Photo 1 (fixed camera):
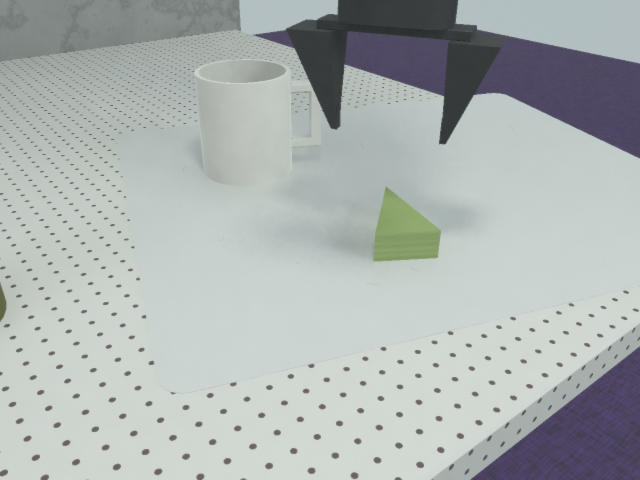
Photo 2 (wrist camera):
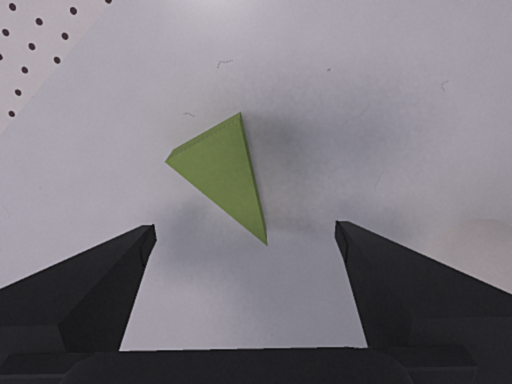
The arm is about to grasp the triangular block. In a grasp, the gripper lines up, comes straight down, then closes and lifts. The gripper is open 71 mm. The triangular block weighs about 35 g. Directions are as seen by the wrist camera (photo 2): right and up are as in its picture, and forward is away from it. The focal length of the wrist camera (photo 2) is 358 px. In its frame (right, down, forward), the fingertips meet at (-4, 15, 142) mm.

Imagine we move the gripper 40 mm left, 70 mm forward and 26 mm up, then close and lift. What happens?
A finger hits the triangular block on the way in.

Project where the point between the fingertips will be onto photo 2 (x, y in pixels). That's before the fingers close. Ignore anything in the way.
(181, 173)

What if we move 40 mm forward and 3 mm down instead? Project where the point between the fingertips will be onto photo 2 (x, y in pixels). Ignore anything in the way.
(247, 228)
